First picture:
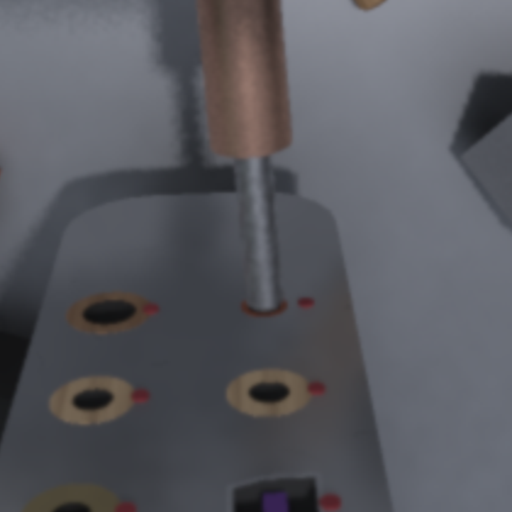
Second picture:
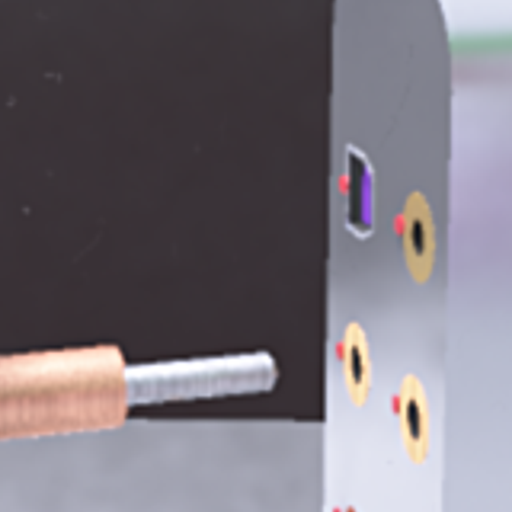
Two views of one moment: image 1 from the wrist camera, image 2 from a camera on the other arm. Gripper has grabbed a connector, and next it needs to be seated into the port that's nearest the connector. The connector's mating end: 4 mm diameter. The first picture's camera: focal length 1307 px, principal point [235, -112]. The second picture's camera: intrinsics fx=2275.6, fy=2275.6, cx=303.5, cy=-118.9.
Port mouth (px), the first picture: [269, 392]
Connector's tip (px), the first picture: [265, 305]
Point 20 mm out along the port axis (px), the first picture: [262, 215]
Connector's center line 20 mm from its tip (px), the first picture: [249, 124]
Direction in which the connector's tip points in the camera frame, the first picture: [0.09, 0.98, 0.15]
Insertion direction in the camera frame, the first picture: [0.04, 0.99, 0.16]
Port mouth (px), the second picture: [356, 364]
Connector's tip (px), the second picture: [272, 371]
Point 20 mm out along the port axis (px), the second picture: [184, 378]
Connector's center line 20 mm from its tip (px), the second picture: [98, 388]
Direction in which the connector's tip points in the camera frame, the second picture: [0.94, -0.02, 0.34]
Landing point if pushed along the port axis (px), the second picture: [356, 364]
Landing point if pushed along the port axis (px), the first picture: [269, 392]
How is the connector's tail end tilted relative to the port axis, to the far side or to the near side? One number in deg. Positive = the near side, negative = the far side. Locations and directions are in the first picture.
0
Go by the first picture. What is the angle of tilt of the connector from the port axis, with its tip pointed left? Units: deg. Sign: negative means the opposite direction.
-3
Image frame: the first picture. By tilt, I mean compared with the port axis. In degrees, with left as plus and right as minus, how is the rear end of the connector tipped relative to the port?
+3°
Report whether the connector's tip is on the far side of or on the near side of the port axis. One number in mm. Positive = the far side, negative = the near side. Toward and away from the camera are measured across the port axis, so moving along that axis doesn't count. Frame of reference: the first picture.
-0.1
